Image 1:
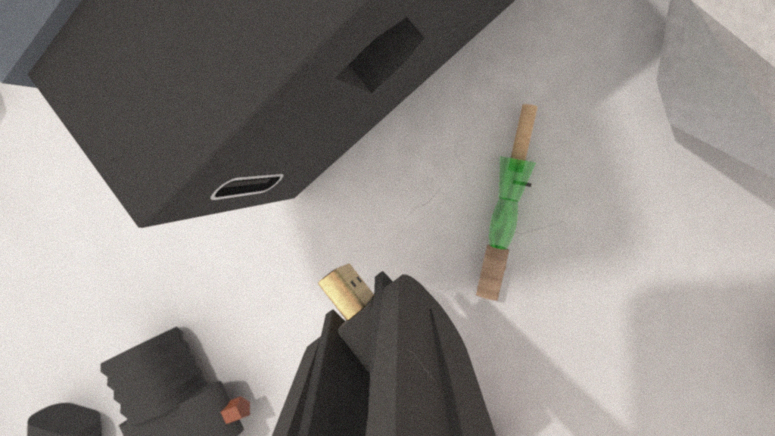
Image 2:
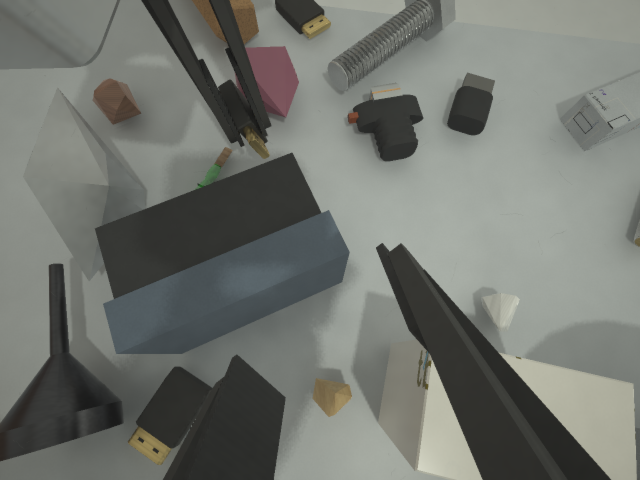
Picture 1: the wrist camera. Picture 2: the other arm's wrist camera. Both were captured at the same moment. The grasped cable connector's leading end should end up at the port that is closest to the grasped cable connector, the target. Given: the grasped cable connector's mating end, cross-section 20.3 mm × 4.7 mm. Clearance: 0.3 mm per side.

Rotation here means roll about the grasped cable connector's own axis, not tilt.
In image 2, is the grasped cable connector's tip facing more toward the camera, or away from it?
toward

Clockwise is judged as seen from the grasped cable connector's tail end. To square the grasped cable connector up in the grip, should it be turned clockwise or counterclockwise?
counterclockwise
